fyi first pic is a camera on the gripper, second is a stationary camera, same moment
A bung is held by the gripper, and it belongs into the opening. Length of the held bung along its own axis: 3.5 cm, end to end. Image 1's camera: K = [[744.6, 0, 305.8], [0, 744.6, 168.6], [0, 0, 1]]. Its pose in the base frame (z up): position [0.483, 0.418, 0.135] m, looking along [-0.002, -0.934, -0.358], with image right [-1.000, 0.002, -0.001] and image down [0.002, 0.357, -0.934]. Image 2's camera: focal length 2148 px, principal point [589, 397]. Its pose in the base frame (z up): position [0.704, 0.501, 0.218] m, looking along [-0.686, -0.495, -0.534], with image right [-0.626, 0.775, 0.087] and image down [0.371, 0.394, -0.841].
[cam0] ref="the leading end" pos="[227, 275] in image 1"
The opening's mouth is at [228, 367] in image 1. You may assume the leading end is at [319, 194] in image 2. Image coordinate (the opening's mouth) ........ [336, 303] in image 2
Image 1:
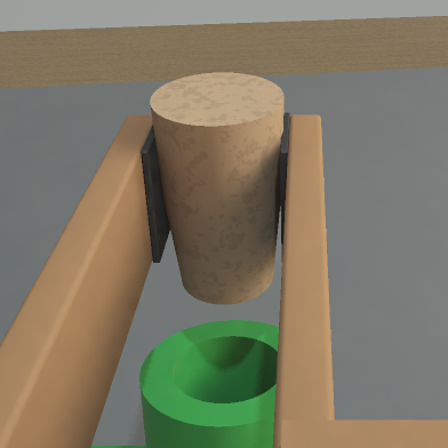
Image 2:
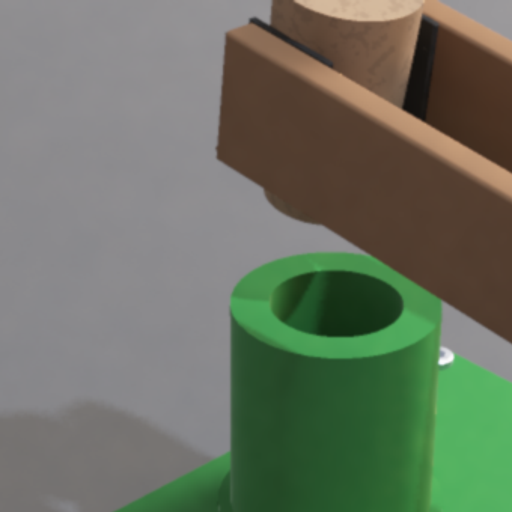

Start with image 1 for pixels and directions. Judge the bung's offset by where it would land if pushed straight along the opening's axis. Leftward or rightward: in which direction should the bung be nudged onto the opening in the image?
Leftward
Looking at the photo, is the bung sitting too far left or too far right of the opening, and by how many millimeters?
Too far right, 1 mm
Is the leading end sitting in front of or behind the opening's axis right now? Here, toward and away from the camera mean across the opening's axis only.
behind
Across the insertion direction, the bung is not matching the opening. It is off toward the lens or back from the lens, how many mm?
Back from the lens, 4 mm.
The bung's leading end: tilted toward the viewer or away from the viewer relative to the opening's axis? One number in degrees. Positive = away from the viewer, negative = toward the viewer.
+8
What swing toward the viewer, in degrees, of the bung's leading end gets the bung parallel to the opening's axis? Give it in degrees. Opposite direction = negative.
+8
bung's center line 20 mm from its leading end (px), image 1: [222, 180]
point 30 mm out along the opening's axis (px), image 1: [221, 220]
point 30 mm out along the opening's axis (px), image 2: [341, 125]
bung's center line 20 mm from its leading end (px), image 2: [336, 78]
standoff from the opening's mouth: 17 mm
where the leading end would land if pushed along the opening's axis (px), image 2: [317, 291]
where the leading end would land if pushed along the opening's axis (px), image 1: [231, 353]
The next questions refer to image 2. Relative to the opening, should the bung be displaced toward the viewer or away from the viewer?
Toward the viewer
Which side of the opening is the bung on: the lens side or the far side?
the far side
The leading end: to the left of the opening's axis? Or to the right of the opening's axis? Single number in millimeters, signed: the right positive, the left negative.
-3
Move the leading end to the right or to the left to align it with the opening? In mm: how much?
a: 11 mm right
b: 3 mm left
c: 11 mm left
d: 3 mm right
d
